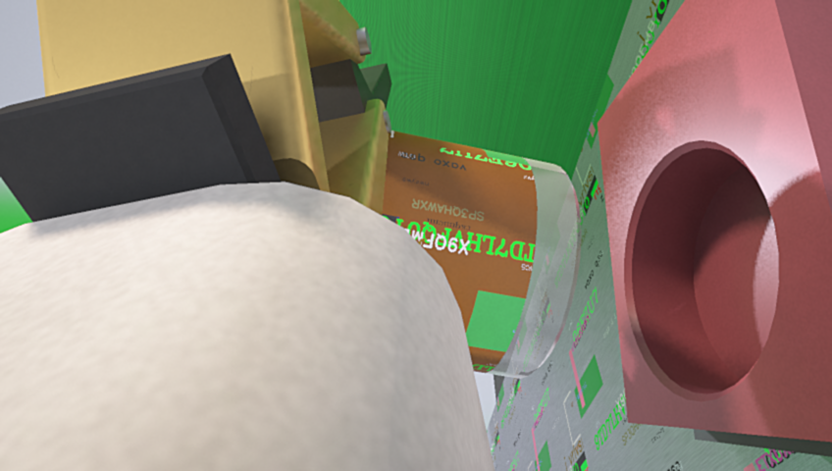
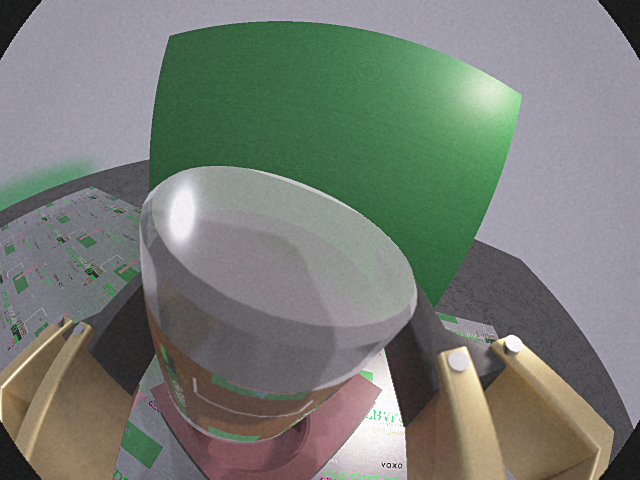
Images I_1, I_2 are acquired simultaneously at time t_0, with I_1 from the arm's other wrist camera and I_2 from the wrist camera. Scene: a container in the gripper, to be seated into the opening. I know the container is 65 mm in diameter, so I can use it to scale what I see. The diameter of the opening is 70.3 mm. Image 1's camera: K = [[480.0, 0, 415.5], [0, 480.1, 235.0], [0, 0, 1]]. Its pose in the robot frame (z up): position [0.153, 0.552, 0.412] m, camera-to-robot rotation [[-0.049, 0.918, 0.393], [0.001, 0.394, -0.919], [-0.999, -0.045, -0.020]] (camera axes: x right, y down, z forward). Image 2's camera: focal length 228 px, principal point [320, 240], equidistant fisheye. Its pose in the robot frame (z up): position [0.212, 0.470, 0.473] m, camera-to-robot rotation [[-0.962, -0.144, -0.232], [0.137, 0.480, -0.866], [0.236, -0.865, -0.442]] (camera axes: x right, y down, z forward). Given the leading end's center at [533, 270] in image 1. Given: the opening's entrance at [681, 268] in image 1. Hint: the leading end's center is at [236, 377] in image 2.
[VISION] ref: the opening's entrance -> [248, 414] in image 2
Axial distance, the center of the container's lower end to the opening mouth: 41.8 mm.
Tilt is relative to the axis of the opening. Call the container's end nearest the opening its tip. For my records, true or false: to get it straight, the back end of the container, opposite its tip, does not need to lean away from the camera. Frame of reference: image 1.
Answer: False

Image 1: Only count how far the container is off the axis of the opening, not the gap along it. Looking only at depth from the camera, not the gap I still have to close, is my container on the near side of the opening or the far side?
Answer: It's on the far side.

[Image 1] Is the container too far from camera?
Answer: Yes

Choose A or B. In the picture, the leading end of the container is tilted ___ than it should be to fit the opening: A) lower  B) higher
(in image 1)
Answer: A

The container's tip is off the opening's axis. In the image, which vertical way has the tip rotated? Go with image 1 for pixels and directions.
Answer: Down

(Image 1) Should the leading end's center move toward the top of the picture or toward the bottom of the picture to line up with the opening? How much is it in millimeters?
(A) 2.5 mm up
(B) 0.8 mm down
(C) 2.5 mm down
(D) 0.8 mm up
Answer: A

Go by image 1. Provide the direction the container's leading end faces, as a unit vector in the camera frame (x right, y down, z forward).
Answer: [0.98, 0.18, 0.10]

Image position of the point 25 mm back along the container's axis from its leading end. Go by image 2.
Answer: [245, 351]

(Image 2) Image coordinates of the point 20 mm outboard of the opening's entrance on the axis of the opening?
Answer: [247, 403]

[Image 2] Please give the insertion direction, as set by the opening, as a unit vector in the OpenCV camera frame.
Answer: [-0.24, 0.87, 0.44]

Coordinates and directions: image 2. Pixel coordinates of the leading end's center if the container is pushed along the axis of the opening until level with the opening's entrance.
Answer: [239, 406]

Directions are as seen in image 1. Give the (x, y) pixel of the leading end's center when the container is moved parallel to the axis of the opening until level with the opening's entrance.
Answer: [668, 276]

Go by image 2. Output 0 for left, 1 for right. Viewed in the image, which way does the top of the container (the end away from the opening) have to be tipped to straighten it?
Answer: 0

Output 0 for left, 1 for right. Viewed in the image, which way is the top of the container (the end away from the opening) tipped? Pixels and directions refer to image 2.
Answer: 1
